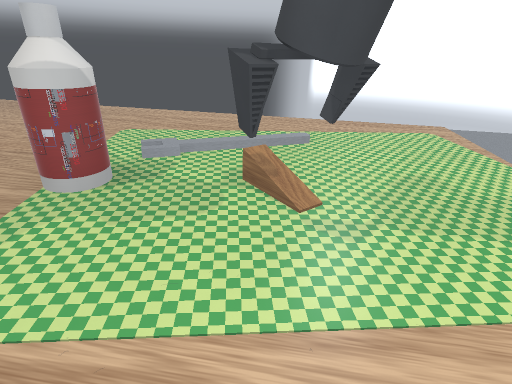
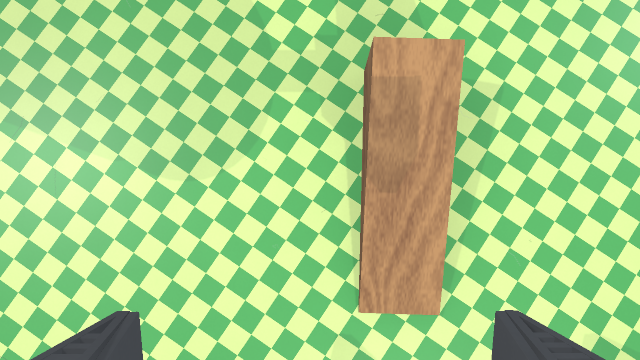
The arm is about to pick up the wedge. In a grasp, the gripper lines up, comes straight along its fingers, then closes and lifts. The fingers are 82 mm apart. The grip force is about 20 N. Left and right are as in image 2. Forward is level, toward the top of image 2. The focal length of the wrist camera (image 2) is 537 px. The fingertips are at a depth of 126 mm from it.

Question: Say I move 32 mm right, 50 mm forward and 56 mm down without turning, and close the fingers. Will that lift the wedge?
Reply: No
